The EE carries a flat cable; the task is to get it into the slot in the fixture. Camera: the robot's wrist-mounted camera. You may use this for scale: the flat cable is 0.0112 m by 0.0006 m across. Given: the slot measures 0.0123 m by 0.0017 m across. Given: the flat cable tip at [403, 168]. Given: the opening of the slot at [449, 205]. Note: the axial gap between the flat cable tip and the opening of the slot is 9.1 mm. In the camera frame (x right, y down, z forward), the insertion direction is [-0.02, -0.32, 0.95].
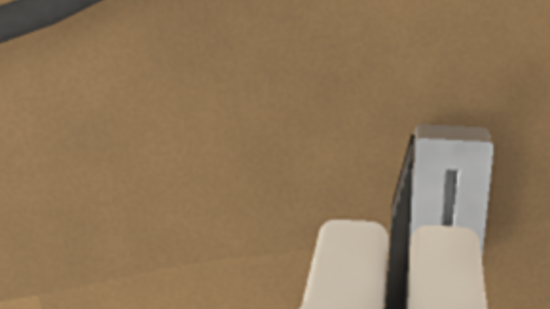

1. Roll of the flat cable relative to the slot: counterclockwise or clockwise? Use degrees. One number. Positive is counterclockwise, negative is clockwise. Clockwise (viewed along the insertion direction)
-11
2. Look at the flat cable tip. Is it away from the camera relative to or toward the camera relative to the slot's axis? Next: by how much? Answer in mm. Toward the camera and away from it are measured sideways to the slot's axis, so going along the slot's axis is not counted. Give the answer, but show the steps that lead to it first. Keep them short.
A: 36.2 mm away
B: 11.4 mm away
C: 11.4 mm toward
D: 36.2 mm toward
Tip at [403, 168], slot at [449, 205]
Gap along the axis ≈ 9.1 mm
Pushed straight in, it lands at [402, 145]
Its miss has a component of 65.0 px toward the camera
Scale that way ≈ 5.72 px/mm
Offset = 65.0 / 5.72 = 11.4 mm
Answer: C
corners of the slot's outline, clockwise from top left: [447, 170], [457, 171], [451, 239], [441, 239]
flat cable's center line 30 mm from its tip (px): [397, 265]
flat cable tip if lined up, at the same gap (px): [453, 231]
